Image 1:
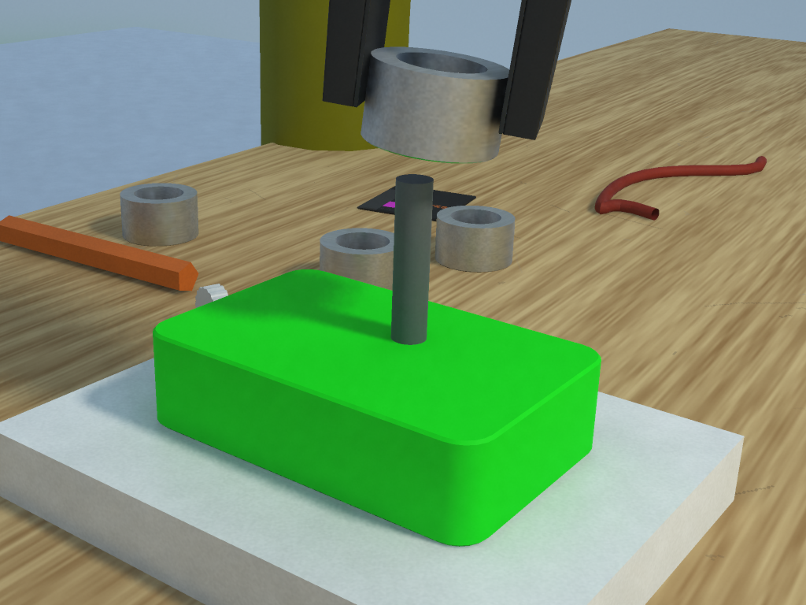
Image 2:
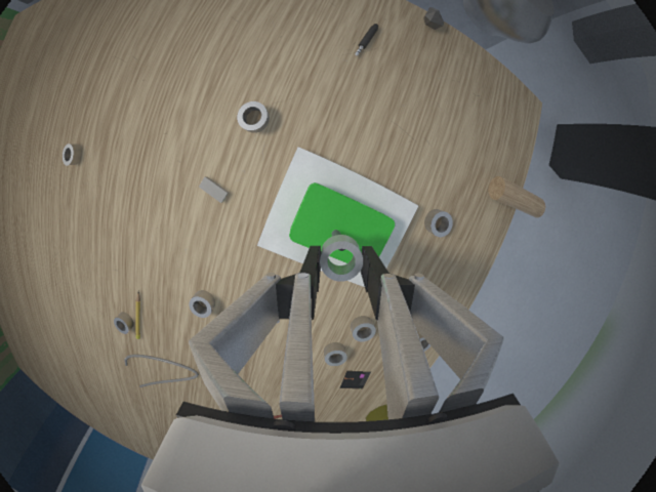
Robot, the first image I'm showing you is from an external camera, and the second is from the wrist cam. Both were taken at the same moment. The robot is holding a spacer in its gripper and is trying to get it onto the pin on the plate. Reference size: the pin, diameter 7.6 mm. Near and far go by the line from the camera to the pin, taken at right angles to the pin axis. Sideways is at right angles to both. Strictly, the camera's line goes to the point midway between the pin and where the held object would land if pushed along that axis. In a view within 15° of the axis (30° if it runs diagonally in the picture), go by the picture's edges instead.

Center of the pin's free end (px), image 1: (414, 179)
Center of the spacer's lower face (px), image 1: (429, 143)
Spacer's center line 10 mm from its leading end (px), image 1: (437, 93)
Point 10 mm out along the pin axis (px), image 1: (416, 129)
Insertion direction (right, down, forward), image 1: [-0.03, 0.93, 0.36]
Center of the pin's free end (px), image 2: (342, 246)
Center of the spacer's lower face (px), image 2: (340, 253)
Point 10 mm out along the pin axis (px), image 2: (344, 250)
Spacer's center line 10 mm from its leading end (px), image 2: (341, 258)
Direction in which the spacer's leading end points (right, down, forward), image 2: [0.03, -0.30, 0.95]
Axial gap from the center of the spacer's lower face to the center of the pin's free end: 7 mm
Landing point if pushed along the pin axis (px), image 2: (339, 250)
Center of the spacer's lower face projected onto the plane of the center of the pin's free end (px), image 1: (428, 175)
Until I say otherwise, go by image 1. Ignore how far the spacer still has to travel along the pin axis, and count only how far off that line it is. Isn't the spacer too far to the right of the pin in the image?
Yes
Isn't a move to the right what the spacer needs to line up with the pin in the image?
No
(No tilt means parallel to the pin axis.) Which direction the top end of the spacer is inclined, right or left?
It is inclined to the right.
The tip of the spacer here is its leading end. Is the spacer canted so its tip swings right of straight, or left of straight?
Left
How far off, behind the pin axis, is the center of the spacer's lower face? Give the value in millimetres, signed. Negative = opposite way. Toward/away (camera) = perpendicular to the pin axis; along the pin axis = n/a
3
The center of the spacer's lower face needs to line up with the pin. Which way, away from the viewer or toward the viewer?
Toward
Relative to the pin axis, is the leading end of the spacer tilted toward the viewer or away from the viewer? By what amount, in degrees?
Away, 1.2 deg
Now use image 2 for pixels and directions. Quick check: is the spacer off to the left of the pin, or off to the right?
It's off to the left.
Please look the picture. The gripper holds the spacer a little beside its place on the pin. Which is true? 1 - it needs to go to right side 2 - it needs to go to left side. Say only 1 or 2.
1
